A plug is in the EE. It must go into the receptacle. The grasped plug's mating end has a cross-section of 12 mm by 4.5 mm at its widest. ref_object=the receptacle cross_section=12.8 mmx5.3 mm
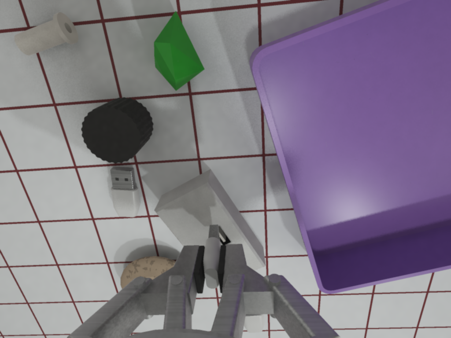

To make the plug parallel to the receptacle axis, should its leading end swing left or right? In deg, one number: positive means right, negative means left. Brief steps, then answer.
Leading end at [215, 233]
30 mm back along its center line: [211, 277]
If it were straight, that would be at [209, 277]
The difference has a component of 1.9 px right
At about 2.33 px/mm, that's 1.9 / 2.33 = 0.8 mm
Its back end leans asin(0.8 / 30) = 2° that way, so its leading end points left
=> +2

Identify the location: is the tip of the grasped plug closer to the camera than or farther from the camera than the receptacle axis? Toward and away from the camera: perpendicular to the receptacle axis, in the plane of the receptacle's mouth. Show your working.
Leading end at [215, 233], receptacle at [221, 235]
Gap along the axis ≈ 7.4 mm
Pushed straight in, it lands at [216, 225]
Its miss has a component of 9.9 px closer to the camera
Scale that way ≈ 1.47 px/mm
Offset = 9.9 / 1.47 = 6.7 mm
=> Closer

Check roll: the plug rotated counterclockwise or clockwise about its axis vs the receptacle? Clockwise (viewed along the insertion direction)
Clockwise

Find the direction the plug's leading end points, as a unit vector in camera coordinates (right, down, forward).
[0.01, -0.42, 0.91]

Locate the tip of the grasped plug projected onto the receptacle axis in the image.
[220, 244]
